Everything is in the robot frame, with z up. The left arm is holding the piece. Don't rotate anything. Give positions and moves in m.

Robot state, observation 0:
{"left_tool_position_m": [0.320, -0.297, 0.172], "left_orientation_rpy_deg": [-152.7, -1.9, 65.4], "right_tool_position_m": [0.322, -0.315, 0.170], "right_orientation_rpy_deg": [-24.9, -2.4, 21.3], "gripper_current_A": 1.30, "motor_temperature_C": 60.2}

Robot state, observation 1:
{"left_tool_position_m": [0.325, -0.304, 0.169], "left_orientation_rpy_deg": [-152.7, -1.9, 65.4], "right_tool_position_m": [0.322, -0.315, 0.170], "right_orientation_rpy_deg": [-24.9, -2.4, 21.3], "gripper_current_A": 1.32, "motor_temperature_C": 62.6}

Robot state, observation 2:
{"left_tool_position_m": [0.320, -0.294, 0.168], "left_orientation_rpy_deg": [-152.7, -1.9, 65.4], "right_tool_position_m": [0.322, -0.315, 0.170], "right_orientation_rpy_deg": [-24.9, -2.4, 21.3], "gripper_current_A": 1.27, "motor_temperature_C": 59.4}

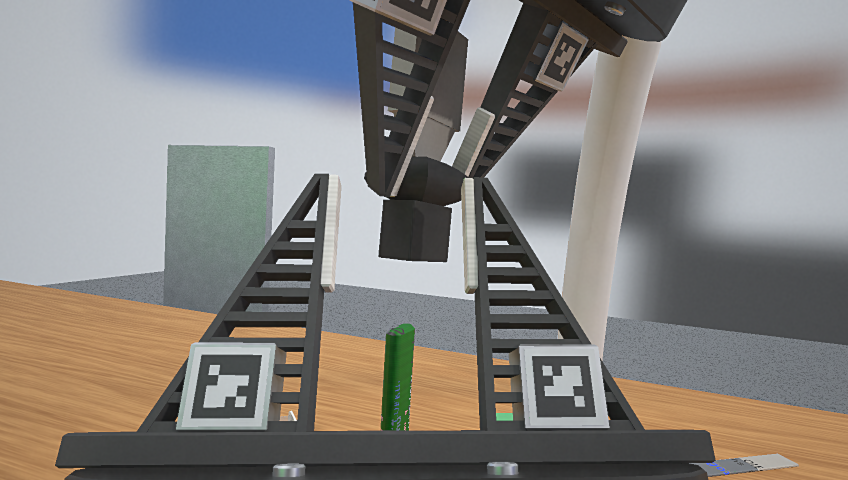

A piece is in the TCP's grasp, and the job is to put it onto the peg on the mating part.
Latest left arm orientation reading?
[-152.7, -1.9, 65.4]

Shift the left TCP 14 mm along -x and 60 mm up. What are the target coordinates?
[0.306, -0.294, 0.228]

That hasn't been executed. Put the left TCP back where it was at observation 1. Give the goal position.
[0.325, -0.304, 0.169]
